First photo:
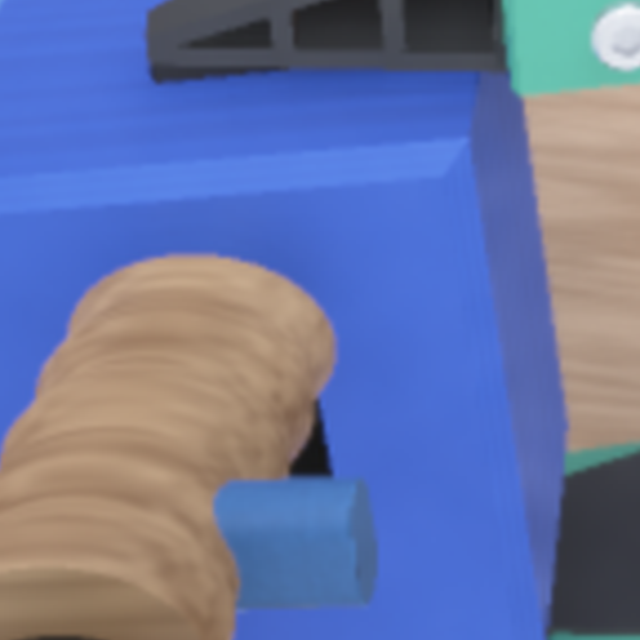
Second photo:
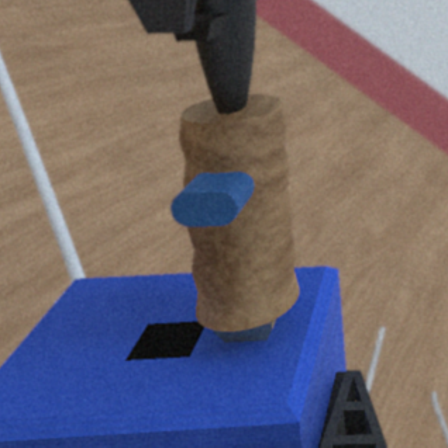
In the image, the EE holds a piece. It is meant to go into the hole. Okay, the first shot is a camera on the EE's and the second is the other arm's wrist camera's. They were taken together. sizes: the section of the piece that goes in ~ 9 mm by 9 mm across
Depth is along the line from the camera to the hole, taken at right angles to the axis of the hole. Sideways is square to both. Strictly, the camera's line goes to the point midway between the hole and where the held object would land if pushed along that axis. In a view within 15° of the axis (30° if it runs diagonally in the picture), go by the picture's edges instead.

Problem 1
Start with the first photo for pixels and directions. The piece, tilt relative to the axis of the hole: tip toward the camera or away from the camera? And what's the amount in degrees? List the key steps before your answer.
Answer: If it were straight, the piece would be seen about 36° from end-on
It's seen about 38° from end-on
Its tail end leans 38 - 36 = 2° away from the camera, so its tip points toward the camera
Final answer: 2 degrees toward
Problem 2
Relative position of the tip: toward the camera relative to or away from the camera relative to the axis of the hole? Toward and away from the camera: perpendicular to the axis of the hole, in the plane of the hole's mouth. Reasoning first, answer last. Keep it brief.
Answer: The first photo: tip at (222, 301), hole at (261, 438)
The second photo: tip at (251, 330), hole at (168, 339)
Let g be the gap along the axis, d the offset away from the first photo's camera, and s the offset to the right in the first photo
s ≈ -5.5 mm
In the first photo it looks -8.8 mm out along the axis: 0.63 g + 0.78 d + 0.02 s = -8.8
In the second photo it looks 12.0 mm across the axis (right is positive): -0.71 d - 0.71 s = 12.0
Solving: g = 0.3 mm, d = -11.4 mm
Final answer: toward
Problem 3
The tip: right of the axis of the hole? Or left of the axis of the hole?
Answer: left
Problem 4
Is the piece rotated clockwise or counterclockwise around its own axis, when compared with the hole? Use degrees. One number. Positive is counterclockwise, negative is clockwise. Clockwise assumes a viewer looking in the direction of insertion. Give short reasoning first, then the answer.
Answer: Across its tip, its midline runs from (179, 302) to (265, 300)
Matched to the hole, that would run from (179, 303) to (265, 299)
So it's rolled about 1° clockwise
Final answer: -1
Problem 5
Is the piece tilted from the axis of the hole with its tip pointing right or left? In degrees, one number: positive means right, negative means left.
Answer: 4
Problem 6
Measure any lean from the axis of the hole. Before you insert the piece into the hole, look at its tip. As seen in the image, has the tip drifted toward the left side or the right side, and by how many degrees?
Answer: The right side, 4 degrees
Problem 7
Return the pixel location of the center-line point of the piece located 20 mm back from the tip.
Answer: (141, 479)
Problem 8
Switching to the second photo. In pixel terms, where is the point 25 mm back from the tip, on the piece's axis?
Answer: (238, 180)
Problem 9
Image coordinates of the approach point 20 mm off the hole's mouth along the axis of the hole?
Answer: (151, 223)
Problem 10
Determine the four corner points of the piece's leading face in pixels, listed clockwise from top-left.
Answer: (236, 321), (276, 319), (266, 340), (225, 342)
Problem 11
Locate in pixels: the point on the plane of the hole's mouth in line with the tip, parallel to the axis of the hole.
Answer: (251, 332)
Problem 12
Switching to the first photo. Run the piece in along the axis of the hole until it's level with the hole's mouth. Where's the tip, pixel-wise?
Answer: (223, 298)
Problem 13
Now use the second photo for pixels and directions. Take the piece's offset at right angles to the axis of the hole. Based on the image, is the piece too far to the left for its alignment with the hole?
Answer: No
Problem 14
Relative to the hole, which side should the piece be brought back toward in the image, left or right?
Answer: Left
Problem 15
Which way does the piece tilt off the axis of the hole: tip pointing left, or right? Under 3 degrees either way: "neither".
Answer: neither
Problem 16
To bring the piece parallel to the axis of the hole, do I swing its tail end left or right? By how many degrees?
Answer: 1 degree left
